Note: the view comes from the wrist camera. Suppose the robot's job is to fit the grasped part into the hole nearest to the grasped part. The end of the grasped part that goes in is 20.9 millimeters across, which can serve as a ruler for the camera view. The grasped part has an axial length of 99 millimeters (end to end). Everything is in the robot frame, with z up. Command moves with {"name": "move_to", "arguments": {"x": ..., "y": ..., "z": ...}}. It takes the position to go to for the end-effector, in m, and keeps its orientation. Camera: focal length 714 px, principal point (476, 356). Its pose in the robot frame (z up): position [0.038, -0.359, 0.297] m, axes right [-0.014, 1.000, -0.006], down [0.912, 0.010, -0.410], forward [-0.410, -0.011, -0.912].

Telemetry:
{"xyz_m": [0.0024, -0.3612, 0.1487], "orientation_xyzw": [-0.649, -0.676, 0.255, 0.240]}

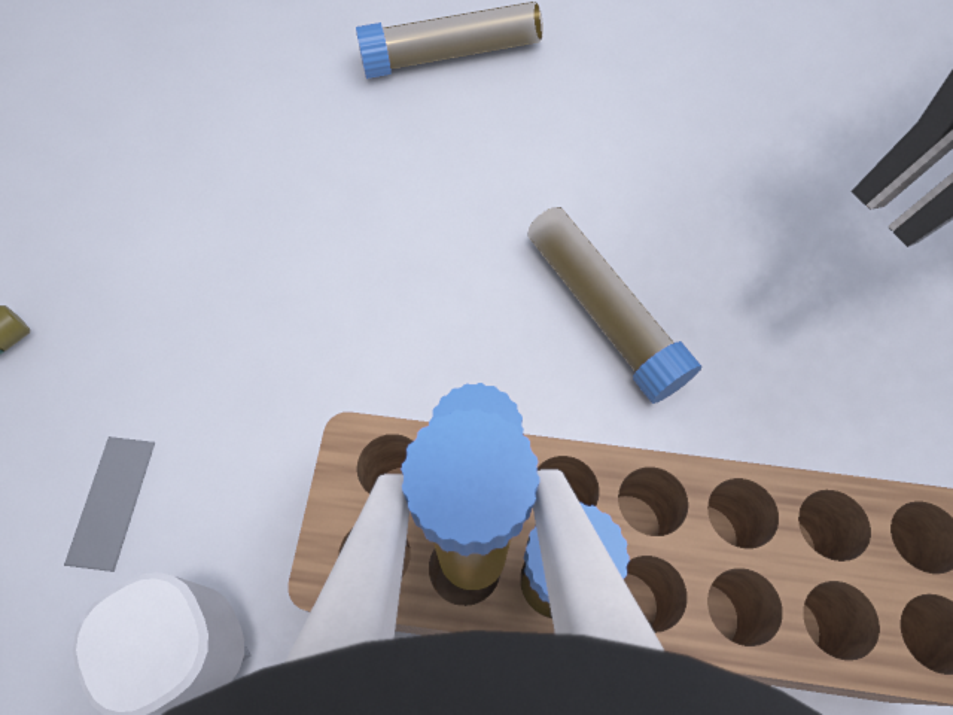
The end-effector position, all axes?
[0.0024, -0.3612, 0.1487]

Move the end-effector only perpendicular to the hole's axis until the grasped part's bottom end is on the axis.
{"name": "move_to", "arguments": {"x": 0.0045, "y": -0.3638, "z": 0.1487}}
